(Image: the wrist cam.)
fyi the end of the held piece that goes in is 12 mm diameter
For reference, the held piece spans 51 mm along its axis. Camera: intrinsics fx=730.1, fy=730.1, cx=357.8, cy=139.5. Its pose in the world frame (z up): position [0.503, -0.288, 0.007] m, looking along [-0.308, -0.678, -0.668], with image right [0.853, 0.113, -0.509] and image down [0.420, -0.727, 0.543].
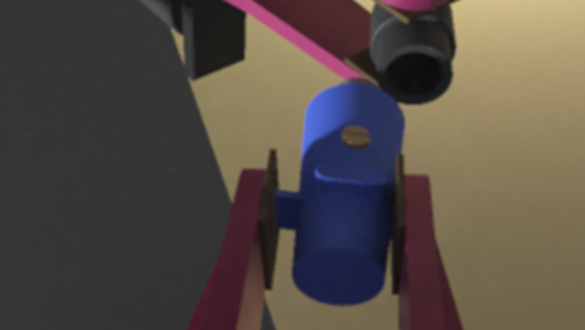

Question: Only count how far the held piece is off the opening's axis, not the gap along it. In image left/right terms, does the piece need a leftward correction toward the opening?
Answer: No
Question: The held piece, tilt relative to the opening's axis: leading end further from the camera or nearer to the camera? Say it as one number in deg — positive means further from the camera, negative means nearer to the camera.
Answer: 1
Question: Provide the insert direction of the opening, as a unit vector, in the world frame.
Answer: [-0.49, 0.00, -0.87]
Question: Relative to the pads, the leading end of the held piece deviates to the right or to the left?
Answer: Right
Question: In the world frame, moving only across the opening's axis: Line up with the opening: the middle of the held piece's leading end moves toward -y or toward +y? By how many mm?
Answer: 6 mm +y
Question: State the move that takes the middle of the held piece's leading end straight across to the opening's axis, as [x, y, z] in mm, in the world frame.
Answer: [10.7, 5.7, -6.0]
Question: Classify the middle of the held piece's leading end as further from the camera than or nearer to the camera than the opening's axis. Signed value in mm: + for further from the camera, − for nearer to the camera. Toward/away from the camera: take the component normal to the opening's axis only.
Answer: 4
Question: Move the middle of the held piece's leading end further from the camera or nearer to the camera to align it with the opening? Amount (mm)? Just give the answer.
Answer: 4 mm nearer
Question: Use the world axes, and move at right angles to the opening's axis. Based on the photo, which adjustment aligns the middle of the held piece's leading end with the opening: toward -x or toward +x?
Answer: +x
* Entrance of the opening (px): [414, 76]
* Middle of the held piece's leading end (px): [357, 97]
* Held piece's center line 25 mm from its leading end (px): [349, 174]
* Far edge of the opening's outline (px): [414, 97]
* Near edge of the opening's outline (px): [415, 54]
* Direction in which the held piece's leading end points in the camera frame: [0.07, -0.67, 0.74]
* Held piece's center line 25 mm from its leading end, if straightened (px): [354, 175]
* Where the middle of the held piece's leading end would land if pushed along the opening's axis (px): [358, 89]
